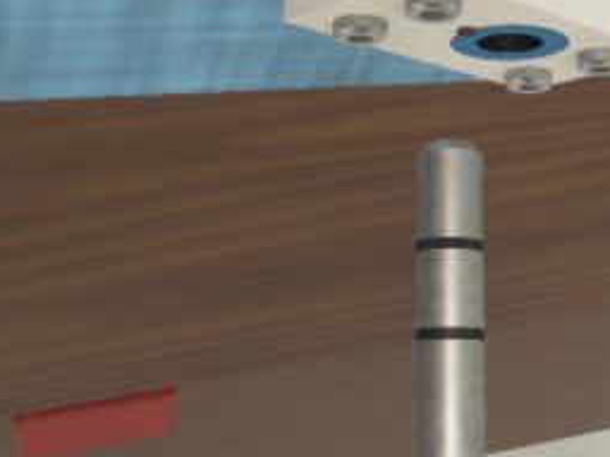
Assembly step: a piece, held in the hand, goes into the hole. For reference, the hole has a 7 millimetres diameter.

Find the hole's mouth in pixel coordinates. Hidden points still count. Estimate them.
(509, 43)
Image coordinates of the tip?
(449, 144)
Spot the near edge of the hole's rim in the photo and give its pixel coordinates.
(510, 32)
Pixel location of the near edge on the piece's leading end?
(449, 139)
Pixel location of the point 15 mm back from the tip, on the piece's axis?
(449, 311)
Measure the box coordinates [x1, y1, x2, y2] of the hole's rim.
[475, 32, 543, 52]
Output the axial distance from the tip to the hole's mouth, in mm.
9.3
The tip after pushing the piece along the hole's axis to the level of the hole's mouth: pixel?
(449, 52)
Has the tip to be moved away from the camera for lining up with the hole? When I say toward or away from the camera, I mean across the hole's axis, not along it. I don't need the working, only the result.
no
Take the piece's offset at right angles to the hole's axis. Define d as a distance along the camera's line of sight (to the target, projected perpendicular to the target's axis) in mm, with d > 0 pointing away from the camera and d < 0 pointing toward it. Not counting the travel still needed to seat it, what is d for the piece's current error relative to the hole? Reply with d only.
3.2
